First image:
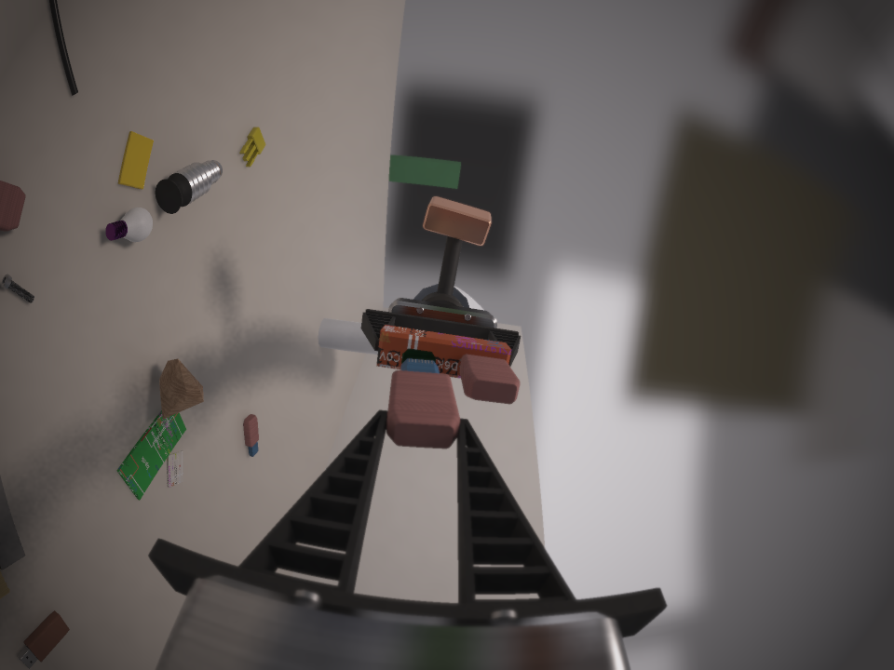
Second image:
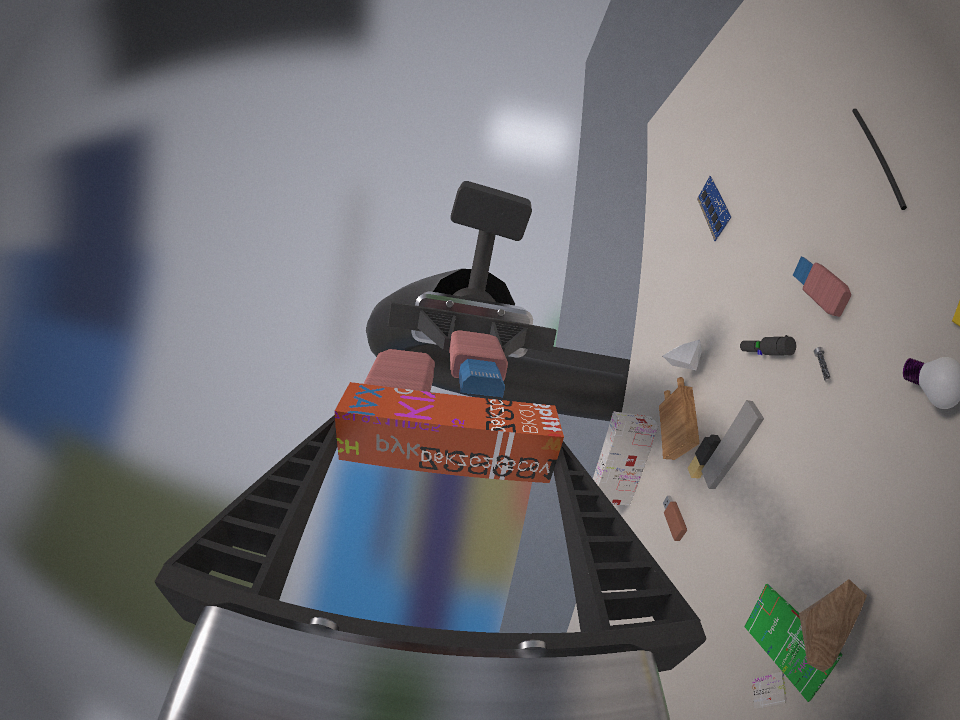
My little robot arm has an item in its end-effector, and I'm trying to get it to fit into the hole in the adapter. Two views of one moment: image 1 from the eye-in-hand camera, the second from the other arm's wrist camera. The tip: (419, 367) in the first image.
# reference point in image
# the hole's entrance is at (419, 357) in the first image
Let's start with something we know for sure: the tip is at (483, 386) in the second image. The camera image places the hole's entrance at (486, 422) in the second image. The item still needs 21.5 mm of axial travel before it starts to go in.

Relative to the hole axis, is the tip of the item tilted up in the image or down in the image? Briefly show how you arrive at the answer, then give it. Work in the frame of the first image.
Tip at (419, 367)
50 mm back along its center line: (423, 428)
If it were straight, that would be at (413, 411)
The difference has a component of 17.2 px down in the image
At about 2.89 px/mm, that's 17.2 / 2.89 = 6.0 mm
Its tail end leans asin(6.0 / 50) = 7° that way, so its tip points up in the image
So: up

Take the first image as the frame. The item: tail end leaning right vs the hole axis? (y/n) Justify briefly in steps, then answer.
Tip at (419, 367)
50 mm back along its center line: (423, 428)
If it were straight, that would be at (413, 411)
The difference has a component of 9.4 px right
At about 3.18 px/mm, that's 9.4 / 3.18 = 3.0 mm
Its tail end leans asin(3.0 / 50) = 3° that way, so its tip points left
So: yes

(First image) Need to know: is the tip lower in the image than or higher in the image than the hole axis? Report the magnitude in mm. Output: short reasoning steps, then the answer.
Tip at (419, 367), hole at (419, 357)
Gap along the axis ≈ 21.5 mm
Pushed straight in, it lands at (421, 355)
Its miss has a component of 2.4 px up in the image
Scale that way ≈ 1.96 px/mm
Offset = 2.4 / 1.96 = 1.2 mm
So: higher, 1.2 mm
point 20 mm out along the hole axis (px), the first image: (417, 369)
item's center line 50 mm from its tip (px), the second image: (473, 343)
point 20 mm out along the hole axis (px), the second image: (485, 391)
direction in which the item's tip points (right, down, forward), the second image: [0.09, 0.36, -0.93]
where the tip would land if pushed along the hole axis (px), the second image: (484, 418)

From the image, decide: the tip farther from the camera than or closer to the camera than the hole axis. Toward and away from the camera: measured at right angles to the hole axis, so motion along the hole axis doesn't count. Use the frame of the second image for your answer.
closer

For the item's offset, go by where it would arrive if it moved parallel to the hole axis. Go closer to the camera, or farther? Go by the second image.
Farther.
